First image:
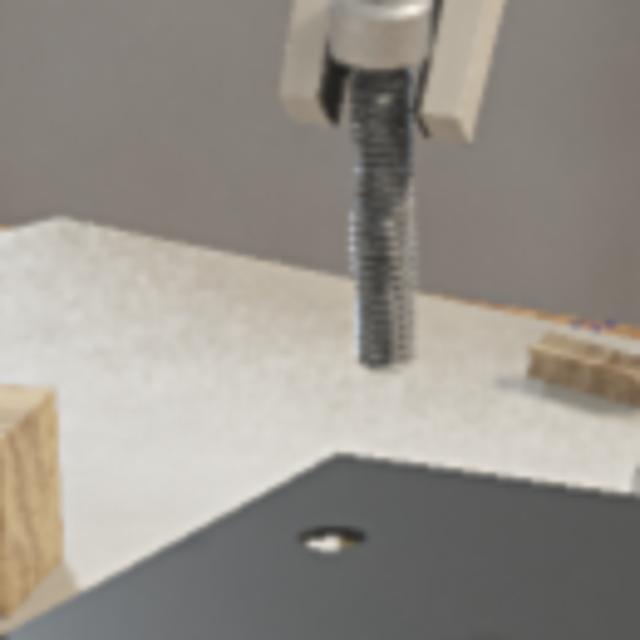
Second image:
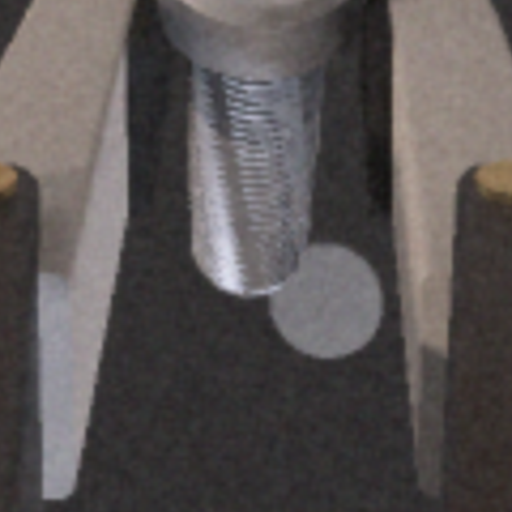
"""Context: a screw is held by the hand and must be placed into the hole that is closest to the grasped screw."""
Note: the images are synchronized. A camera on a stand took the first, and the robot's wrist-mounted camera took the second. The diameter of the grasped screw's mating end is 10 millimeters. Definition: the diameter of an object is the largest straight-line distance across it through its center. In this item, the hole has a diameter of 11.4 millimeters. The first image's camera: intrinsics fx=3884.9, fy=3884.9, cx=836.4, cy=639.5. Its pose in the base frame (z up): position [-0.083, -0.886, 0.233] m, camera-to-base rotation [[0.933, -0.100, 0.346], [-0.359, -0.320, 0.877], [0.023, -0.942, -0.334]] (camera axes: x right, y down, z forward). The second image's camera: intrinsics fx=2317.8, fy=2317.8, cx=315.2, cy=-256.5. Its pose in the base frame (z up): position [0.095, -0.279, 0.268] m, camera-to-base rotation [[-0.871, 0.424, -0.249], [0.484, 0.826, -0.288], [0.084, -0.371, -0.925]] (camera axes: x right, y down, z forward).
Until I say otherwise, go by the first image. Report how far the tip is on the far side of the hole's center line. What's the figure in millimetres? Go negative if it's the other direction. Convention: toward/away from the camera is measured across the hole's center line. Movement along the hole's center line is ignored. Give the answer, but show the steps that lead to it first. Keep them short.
Tip at (386, 360), hole at (332, 537)
Gap along the axis ≈ 30.3 mm
Pushed straight in, it lands at (389, 541)
Its miss has a component of 4.9 px closer to the camera
Scale that way ≈ 1.92 px/mm
Offset = 4.9 / 1.92 = 2.6 mm
=> -2.6
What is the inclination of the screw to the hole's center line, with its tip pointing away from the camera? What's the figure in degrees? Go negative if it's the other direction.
10
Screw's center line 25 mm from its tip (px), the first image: (383, 215)
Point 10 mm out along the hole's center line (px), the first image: (331, 478)
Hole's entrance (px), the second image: (327, 298)
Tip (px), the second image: (249, 243)
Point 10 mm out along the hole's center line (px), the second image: (336, 282)
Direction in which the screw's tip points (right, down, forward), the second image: [-0.04, 0.53, 0.85]
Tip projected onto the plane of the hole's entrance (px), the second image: (231, 296)
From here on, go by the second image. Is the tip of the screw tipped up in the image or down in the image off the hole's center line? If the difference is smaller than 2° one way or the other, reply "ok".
Down
